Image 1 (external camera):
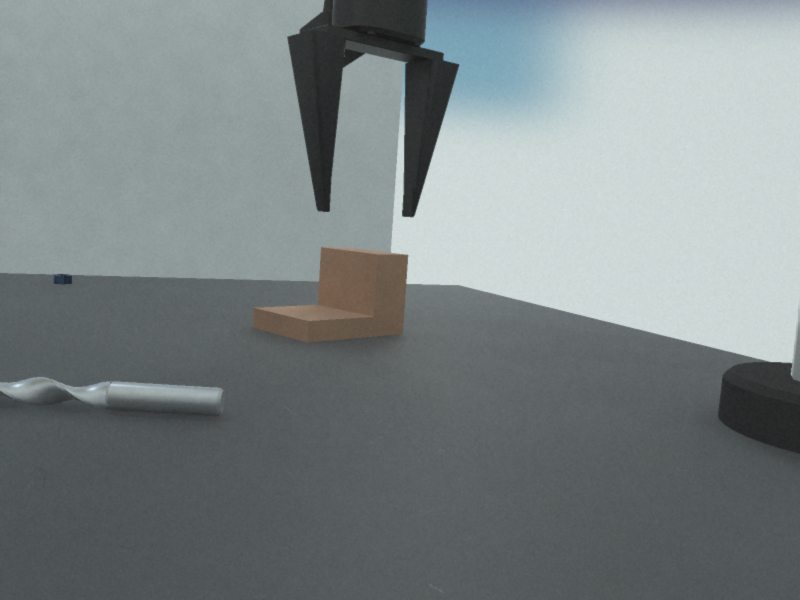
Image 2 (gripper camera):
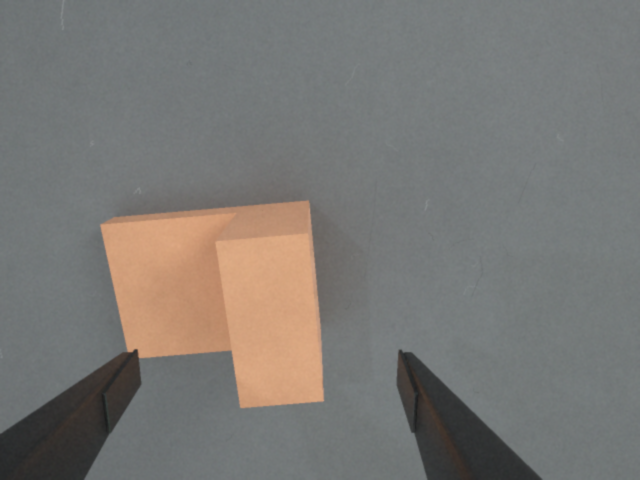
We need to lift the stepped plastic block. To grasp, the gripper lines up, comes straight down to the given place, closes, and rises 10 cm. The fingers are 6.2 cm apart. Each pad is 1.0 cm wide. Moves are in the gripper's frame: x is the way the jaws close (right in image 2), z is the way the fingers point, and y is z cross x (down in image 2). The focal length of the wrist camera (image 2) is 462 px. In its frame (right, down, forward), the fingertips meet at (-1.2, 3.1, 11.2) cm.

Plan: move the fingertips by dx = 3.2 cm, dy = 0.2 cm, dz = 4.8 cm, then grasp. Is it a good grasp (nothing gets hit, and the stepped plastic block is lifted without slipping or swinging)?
No
